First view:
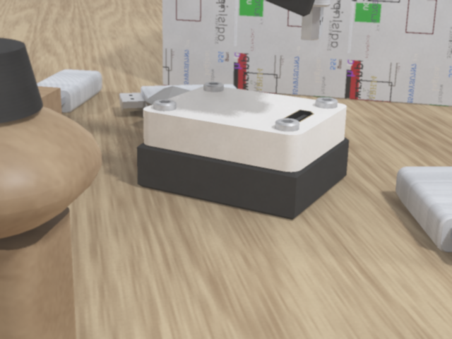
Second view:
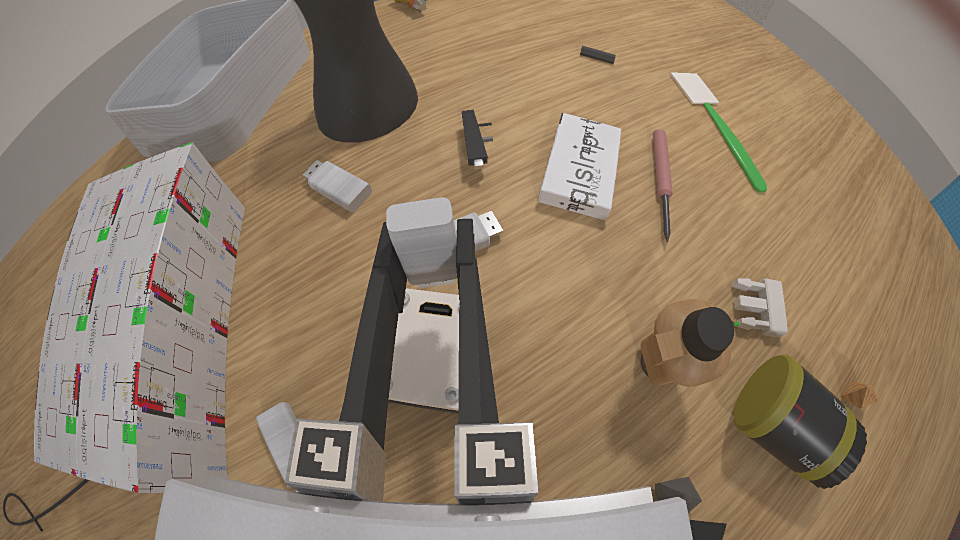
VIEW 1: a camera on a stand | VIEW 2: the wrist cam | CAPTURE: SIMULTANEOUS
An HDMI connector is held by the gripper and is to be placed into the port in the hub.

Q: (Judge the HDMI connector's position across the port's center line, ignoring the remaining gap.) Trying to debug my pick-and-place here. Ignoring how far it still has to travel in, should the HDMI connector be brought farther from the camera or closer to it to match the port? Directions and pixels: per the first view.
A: Farther
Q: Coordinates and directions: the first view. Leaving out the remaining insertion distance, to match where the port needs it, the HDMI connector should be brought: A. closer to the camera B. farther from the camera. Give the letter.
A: B
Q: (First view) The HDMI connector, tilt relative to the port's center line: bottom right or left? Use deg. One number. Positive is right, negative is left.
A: 0
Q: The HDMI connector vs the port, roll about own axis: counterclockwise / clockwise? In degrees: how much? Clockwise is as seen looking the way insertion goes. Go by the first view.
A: counterclockwise, 16°
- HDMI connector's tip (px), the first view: (312, 36)
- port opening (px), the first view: (298, 116)
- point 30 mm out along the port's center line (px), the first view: (304, 9)
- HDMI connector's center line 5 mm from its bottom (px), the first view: (313, 17)
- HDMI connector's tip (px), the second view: (436, 280)
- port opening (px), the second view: (436, 308)
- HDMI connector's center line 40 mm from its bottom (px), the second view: (422, 227)
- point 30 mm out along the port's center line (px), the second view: (427, 281)
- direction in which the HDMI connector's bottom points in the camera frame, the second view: [0.01, 0.42, 0.91]
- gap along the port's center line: 23 mm
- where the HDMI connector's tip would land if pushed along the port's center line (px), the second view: (442, 301)
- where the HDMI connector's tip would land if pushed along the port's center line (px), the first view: (307, 120)
